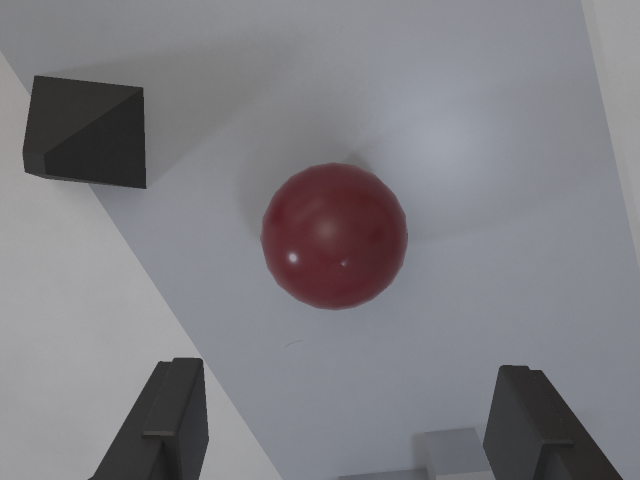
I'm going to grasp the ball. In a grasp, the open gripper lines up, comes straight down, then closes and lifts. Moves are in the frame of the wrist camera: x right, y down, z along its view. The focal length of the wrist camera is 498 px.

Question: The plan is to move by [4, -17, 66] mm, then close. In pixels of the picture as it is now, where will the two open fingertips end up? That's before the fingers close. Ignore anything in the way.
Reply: [257, 296] and [439, 300]

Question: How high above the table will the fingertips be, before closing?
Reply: 57 mm

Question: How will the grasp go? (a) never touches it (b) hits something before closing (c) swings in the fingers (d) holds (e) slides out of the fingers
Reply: e

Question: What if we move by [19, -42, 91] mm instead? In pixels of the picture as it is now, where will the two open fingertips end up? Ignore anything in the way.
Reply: [301, 229] and [461, 234]

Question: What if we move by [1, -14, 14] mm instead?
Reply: [221, 331] and [474, 337]
